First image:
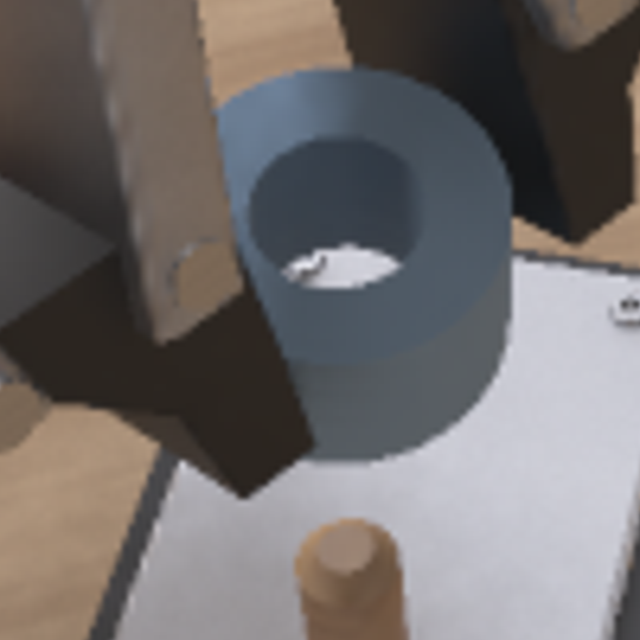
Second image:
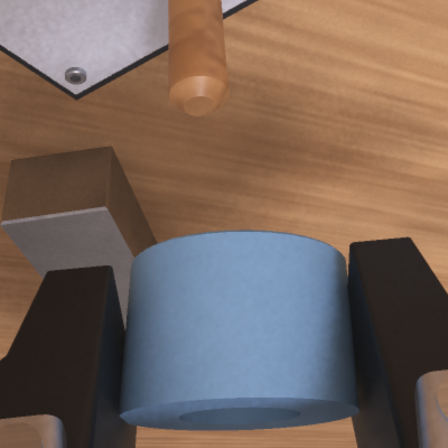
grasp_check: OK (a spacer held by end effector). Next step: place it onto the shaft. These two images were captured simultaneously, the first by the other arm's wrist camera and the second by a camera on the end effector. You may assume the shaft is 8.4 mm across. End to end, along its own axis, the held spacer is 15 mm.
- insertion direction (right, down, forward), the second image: [-0.11, -0.73, 0.67]
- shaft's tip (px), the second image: (199, 106)
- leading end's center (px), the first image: (345, 319)
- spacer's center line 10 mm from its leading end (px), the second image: (239, 361)
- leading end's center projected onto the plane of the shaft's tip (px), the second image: (226, 97)

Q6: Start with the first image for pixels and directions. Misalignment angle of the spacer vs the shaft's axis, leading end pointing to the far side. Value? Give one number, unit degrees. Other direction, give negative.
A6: 9

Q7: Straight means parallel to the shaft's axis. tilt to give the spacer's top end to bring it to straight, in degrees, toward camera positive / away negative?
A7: -9°
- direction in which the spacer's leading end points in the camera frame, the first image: [-0.08, 0.52, 0.85]
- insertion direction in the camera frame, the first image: [-0.03, 0.65, 0.76]

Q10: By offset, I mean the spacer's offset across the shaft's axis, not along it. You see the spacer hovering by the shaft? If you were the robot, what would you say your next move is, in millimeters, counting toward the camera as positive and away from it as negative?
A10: +3.4 mm
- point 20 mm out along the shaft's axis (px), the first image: (325, 397)

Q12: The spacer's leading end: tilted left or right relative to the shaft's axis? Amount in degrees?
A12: 1° left
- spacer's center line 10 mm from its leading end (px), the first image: (340, 249)
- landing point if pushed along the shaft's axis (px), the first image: (368, 509)
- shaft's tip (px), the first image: (346, 548)

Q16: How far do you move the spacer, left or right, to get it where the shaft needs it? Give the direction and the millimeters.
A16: 2.1 mm left
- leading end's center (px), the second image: (239, 266)

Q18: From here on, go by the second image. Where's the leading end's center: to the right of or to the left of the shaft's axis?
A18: right

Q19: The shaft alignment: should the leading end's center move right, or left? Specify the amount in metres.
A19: 0.0037 m left
